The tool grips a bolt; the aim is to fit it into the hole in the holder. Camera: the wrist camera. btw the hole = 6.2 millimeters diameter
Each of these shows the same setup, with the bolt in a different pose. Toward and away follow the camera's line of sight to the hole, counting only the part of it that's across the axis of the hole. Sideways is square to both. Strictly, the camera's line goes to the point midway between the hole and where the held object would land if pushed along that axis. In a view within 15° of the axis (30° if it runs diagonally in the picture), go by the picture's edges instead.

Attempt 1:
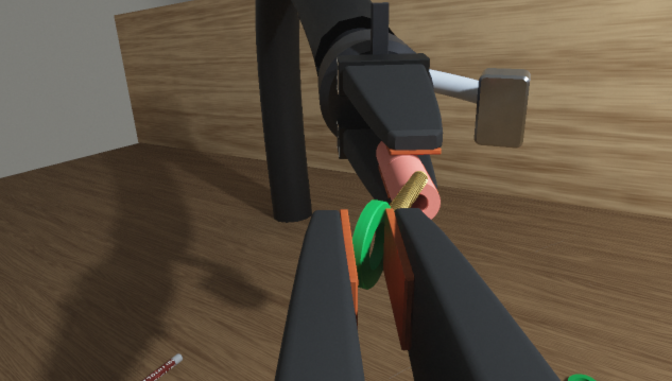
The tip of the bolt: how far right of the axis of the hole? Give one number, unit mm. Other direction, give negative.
4
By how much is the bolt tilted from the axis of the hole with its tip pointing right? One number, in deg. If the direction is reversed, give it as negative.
27
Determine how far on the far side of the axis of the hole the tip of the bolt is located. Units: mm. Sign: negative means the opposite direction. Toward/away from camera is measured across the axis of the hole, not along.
-8
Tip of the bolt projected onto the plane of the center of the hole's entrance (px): [419, 176]
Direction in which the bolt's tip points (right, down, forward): [0.46, -0.40, 0.79]

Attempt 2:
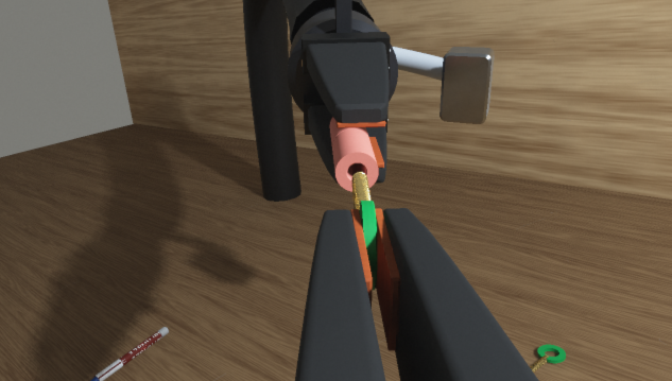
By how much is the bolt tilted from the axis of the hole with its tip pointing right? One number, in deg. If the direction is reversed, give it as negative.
2
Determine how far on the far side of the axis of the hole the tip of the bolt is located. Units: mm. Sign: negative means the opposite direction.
-2
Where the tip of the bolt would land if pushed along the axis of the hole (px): [356, 165]
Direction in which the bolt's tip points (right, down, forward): [0.04, -0.39, 0.92]

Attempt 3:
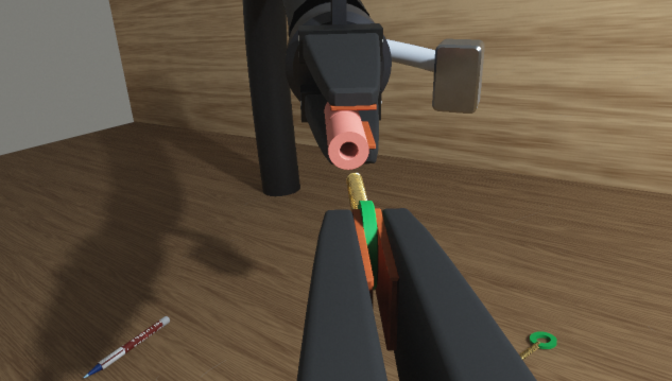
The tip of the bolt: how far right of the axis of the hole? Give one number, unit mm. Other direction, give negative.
0
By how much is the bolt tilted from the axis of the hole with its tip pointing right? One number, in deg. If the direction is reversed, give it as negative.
0
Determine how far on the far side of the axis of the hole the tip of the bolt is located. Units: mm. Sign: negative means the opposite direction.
0
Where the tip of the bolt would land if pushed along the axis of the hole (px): [348, 150]
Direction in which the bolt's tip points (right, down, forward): [0.00, -0.39, 0.92]

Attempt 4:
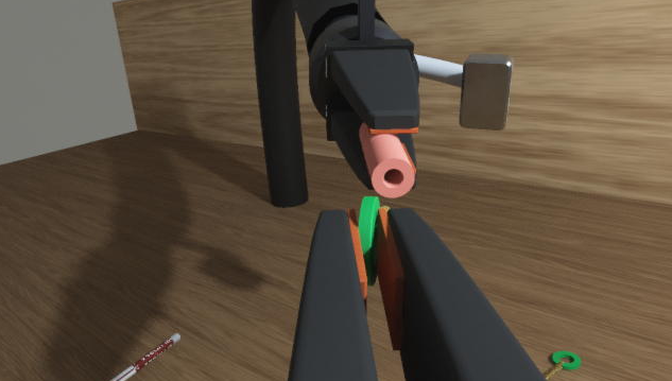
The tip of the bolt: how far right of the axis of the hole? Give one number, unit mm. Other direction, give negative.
-6
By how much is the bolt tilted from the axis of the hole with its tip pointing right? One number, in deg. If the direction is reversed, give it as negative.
7
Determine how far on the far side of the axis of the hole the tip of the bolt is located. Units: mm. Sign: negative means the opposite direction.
4
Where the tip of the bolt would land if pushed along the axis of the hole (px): [379, 195]
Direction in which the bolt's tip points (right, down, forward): [0.23, -0.09, 0.97]

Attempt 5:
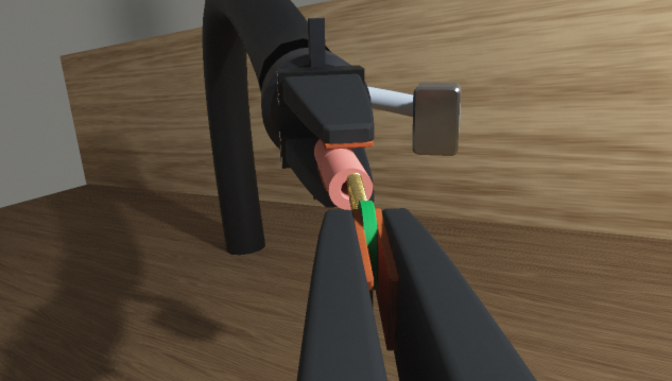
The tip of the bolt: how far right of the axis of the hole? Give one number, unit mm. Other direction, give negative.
2
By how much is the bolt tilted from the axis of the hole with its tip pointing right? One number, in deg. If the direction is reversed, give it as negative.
7
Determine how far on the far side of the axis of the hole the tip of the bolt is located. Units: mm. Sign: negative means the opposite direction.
-5
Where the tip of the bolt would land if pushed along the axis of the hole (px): [351, 173]
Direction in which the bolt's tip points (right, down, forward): [0.00, -0.39, 0.92]
